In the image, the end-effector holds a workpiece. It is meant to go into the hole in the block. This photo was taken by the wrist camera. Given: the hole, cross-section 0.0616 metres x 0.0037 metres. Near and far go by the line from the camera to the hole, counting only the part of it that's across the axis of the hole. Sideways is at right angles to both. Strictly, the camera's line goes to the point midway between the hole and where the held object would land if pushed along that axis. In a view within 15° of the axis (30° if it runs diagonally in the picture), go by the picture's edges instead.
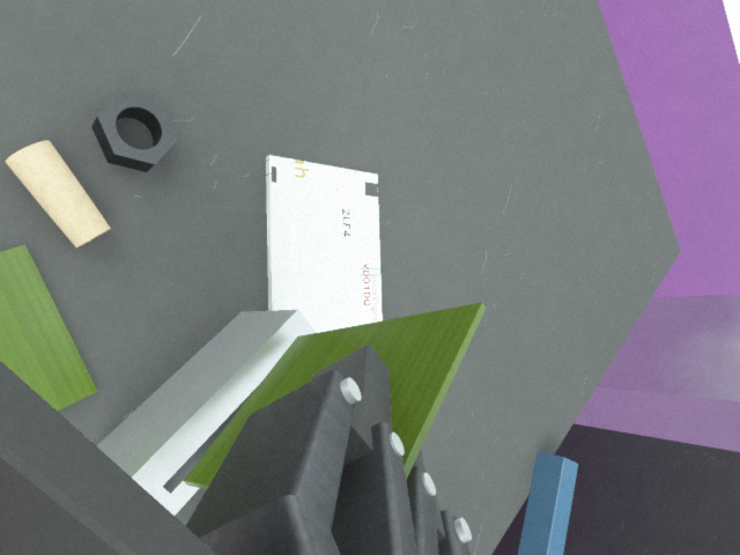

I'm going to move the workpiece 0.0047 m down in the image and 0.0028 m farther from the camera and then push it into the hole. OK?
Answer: Not yet. Swing the workpiece's back end 10° down in the image and 5° closer to the camera, pivoting on its leading end. Then make that move, and guide it straight in.
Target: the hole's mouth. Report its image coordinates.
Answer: (237, 414)
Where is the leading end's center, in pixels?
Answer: (248, 402)
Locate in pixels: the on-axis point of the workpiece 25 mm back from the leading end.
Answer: (295, 400)
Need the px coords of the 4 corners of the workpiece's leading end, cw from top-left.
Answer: (296, 337), (300, 341), (188, 484), (183, 479)
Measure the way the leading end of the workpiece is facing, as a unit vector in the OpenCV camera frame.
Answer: [-0.71, 0.19, 0.68]
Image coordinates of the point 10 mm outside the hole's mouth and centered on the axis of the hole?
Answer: (250, 418)
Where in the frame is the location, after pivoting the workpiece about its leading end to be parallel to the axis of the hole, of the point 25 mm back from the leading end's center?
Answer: (285, 413)
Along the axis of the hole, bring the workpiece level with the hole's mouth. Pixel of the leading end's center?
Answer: (235, 398)
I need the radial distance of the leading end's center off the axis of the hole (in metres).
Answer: 0.0054
